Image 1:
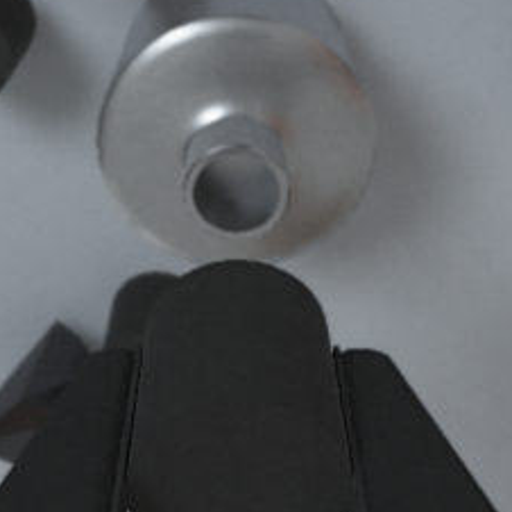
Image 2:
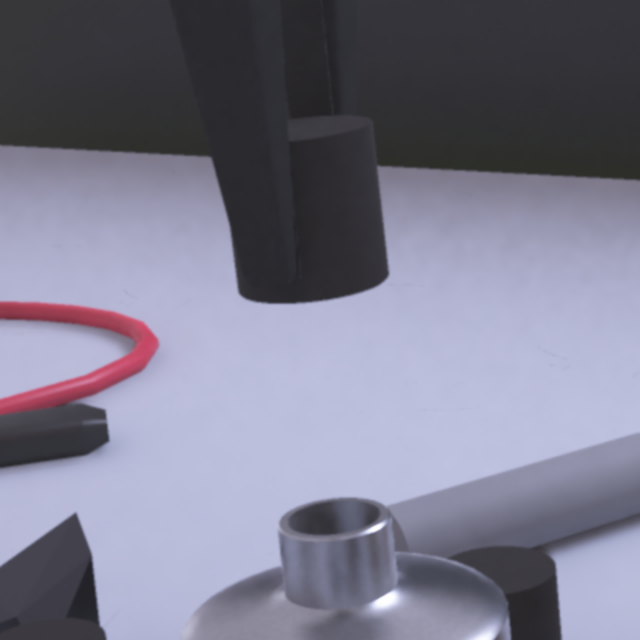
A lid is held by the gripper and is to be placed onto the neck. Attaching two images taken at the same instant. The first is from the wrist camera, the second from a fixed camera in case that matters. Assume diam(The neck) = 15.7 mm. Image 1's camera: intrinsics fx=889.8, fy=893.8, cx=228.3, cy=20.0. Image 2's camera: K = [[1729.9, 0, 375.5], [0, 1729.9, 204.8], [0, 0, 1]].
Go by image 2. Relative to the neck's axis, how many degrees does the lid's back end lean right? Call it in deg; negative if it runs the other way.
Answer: -1
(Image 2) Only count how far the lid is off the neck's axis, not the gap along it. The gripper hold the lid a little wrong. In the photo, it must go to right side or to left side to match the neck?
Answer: Left side
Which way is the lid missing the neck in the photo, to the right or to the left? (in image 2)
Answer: It's missing it to the right.
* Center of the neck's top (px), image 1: (236, 194)
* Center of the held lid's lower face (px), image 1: (237, 336)
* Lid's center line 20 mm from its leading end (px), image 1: (239, 484)
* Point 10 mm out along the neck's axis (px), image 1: (236, 230)
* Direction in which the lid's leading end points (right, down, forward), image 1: [0.00, -0.32, 0.95]
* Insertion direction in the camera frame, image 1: [0.01, -0.31, 0.95]
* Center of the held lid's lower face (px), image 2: (313, 284)
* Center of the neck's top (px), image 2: (333, 517)
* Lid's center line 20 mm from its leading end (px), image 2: (296, 136)
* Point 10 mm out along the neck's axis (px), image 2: (326, 447)
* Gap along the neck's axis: 33 mm
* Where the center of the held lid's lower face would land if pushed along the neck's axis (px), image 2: (338, 517)
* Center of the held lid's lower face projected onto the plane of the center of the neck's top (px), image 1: (236, 189)
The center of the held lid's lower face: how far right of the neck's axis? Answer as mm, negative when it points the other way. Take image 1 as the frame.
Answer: 0
